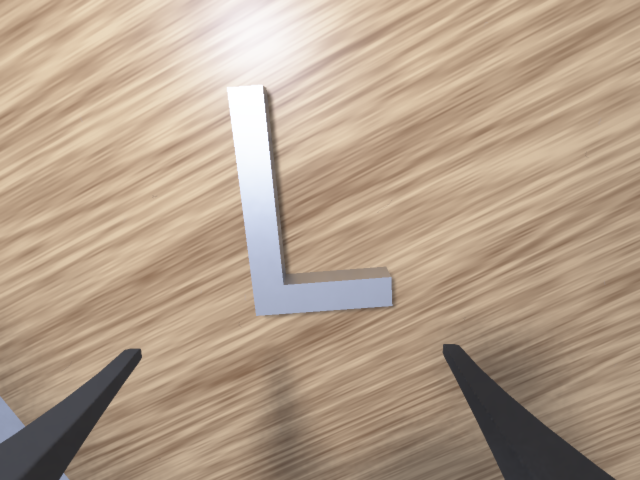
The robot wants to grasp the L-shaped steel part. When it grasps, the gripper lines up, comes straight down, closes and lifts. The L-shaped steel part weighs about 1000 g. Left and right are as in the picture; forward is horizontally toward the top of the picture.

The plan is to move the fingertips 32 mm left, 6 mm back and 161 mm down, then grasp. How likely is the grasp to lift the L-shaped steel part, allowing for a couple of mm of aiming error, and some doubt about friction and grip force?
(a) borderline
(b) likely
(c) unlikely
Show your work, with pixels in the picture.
Open fingertips: (187, 244) and (333, 242)
Their height above the table: 26 mm
Way in: clear.
Between the pads: nothing. They close 2 mm short of it.
Answer: c
